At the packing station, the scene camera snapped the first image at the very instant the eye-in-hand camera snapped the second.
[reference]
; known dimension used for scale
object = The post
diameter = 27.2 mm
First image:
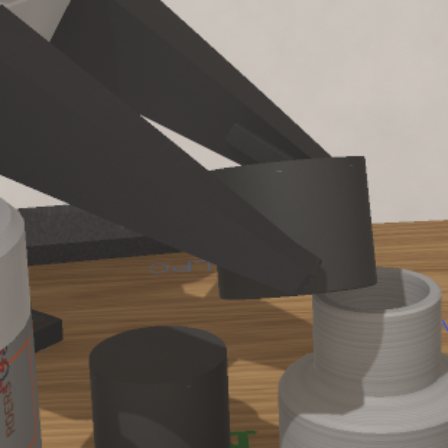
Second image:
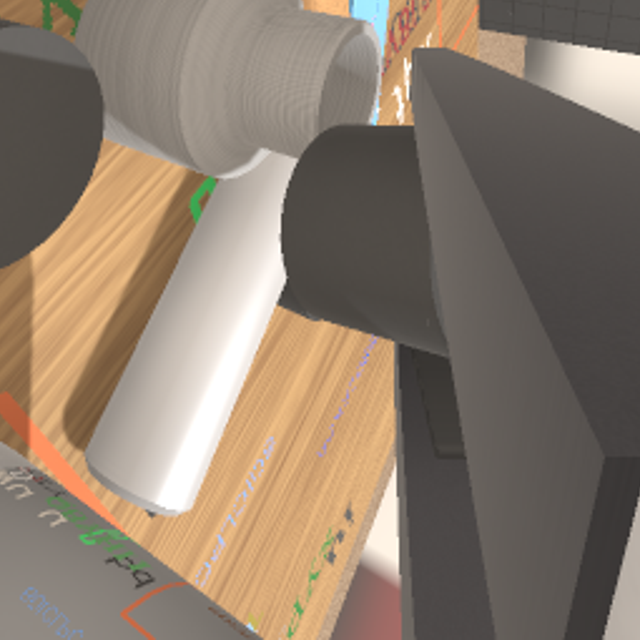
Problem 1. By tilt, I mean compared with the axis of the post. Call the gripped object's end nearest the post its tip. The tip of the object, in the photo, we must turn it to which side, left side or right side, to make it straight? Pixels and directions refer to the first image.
left

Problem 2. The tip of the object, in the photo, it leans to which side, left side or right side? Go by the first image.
right

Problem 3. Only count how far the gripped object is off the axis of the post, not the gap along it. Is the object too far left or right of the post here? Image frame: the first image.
left

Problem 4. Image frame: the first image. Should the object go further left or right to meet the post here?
right

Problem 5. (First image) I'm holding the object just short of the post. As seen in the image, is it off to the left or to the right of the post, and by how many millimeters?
To the left, 16.0 mm

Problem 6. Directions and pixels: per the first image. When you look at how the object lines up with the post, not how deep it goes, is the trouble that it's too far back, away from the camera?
No

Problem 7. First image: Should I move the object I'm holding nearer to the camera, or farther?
I should move it farther.

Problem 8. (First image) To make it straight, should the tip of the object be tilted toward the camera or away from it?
The tip should be tilted 18° away from the camera.

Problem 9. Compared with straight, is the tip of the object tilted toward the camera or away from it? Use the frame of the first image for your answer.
The tip is tilted 18° toward the camera.

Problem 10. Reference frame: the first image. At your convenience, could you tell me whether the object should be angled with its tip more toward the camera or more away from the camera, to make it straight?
Away
